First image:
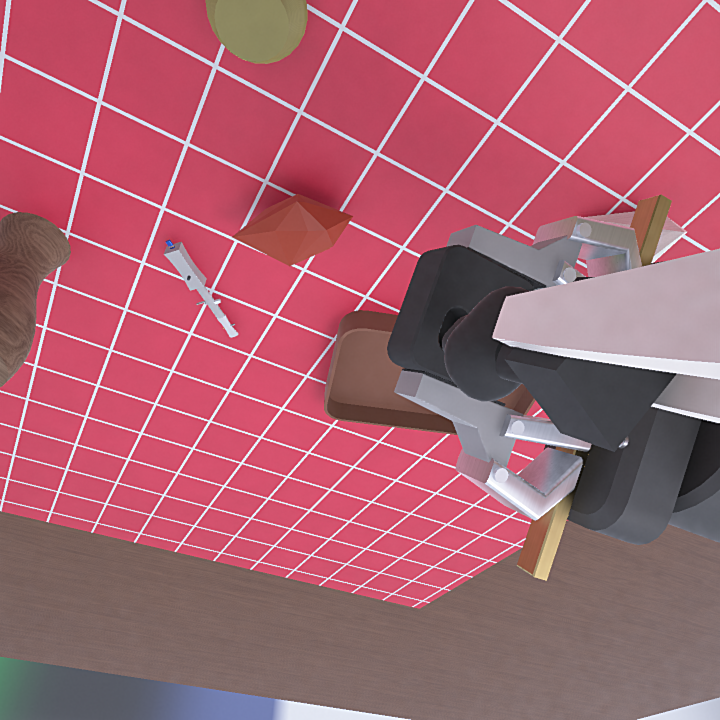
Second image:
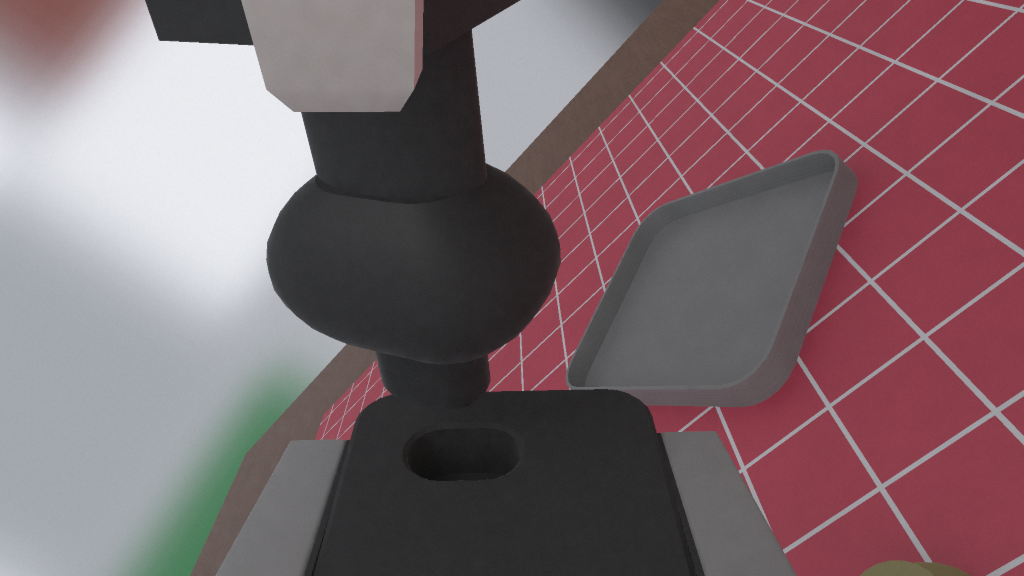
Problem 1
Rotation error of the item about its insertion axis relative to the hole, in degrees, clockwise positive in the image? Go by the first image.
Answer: +24.1
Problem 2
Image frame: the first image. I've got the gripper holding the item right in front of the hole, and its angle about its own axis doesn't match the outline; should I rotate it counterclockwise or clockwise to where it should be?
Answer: Rotate it 24.1° counterclockwise.
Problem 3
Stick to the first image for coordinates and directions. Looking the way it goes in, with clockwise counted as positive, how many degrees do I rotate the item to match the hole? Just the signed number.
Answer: -24.1
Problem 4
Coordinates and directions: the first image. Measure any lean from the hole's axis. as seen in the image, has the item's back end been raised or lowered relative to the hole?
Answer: it's been lowered.
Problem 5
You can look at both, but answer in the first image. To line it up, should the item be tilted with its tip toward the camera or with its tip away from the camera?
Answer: Tilt it 1.6° with its tip away from the camera.
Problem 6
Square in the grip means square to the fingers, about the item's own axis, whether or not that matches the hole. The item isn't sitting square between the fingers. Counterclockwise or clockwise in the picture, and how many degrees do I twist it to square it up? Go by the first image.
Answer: Counterclockwise, 24.1°
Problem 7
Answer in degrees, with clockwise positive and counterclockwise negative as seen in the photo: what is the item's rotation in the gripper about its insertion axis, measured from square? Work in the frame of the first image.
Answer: +24.1°
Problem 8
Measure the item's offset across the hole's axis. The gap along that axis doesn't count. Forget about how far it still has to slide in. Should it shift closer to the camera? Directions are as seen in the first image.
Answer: No
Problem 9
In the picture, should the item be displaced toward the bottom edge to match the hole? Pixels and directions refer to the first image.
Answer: No
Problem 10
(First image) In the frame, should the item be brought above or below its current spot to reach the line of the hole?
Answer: Above
